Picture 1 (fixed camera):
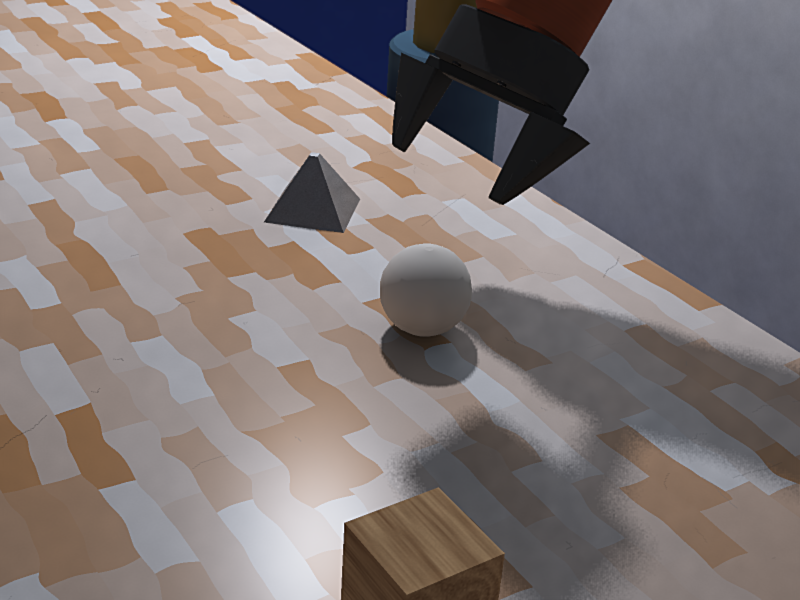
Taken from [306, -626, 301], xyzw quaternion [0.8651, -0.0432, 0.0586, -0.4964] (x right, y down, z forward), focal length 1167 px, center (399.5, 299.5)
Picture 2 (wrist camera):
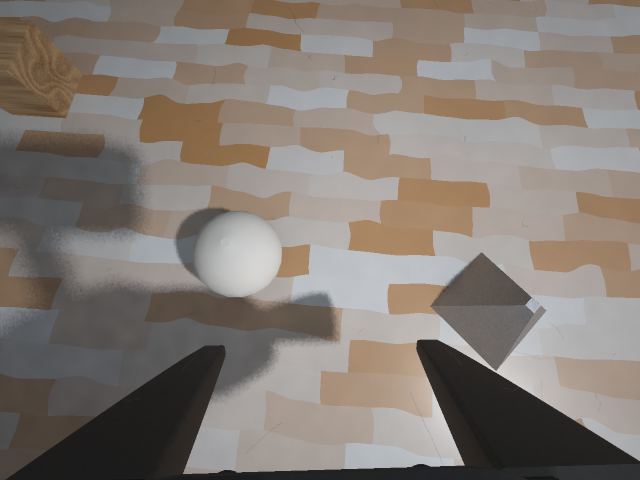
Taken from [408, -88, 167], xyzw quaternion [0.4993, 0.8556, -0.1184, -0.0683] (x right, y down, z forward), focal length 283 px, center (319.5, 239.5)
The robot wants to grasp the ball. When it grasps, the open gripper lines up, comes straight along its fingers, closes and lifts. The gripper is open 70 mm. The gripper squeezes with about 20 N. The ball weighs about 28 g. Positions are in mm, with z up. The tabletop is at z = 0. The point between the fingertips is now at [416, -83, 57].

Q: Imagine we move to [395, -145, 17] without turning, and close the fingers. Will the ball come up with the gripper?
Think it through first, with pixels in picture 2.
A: Open fingertips: [178, 247] and [306, 243]
Their height above the table: 17 mm
Way in: clear.
The fingers overlap it by 30 mm from their tips.
Width at the pads: 44 mm
Once gripped, the pads press on it head-on.
Weight: about 28 g
Center of mass: [239, 253]
The pads can hold that.
Answer: Yes
